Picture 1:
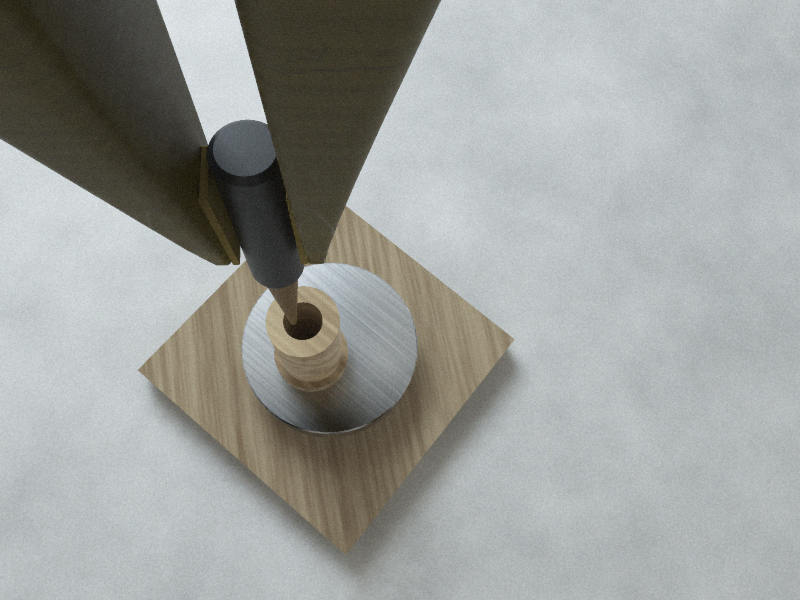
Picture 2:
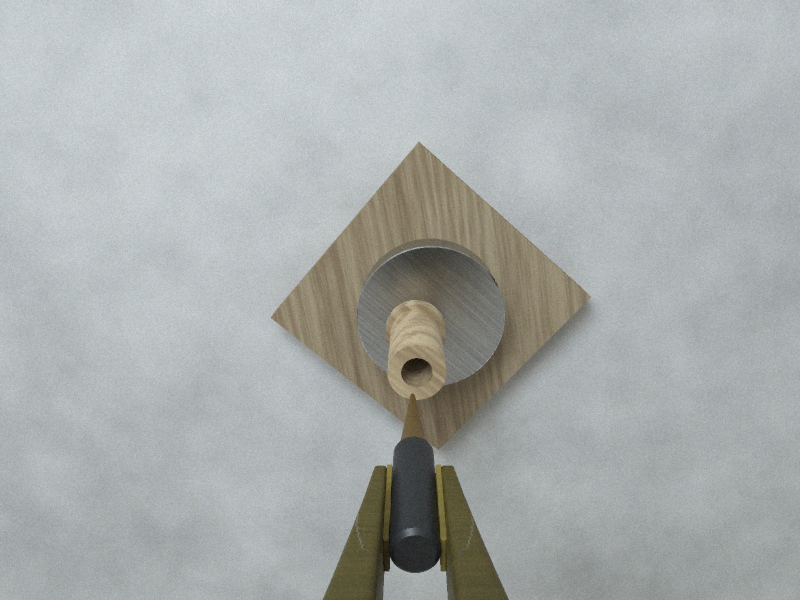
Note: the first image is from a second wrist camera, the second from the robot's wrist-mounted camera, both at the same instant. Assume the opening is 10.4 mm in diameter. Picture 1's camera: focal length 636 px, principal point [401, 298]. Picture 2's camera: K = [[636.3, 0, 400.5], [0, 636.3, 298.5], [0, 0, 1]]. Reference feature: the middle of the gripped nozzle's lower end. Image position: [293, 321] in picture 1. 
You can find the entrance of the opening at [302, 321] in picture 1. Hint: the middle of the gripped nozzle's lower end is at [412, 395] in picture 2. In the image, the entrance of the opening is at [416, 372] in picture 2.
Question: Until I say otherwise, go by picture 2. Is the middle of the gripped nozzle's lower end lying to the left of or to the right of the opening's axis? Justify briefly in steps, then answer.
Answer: Tip at [412, 395], opening at [416, 372]
Gap along the axis ≈ 10.9 mm
Pushed straight in, it lands at [412, 381]
Its miss has a component of 4.7 px to the left
Scale that way ≈ 3.05 px/mm
Offset = 4.7 / 3.05 = 1.5 mm
=> left

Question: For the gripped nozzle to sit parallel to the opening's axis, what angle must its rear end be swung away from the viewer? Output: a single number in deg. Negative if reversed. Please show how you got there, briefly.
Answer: If it were straight, the gripped nozzle would be seen about 25° from end-on
It's seen about 23° from end-on
Its rear end leans 25 - 23 = 2° toward the viewer, so its tip points away from the viewer
=> 2

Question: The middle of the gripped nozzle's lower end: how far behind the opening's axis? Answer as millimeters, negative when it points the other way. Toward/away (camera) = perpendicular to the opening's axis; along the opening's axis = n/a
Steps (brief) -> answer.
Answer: Picture 2: tip at [412, 395], opening at [416, 372]
Picture 1: tip at [293, 321], opening at [302, 321]
Let g be the gap along the axis, d the offset away from picture 2's camera, and s the offset to the right in picture 2
s ≈ -1.6 mm
In picture 2 it looks 7.1 mm out along the axis: 0.39 g + 0.92 d + 0.01 s = 7.1
In picture 1 it looks 0.4 mm out along the axis: 0.27 g - 0.93 d - 0.23 s = 0.4
Solving: g = 10.9 mm, d = 3.1 mm
=> 3.1
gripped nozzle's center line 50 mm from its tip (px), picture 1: [269, 235]
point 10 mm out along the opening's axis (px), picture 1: [300, 310]
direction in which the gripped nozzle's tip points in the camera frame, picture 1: [-0.08, 0.33, 0.94]
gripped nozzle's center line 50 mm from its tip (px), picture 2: [413, 480]
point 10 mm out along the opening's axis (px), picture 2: [417, 385]
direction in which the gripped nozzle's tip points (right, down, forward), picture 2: [0.01, -0.25, 0.97]
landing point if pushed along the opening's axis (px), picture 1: [297, 332]
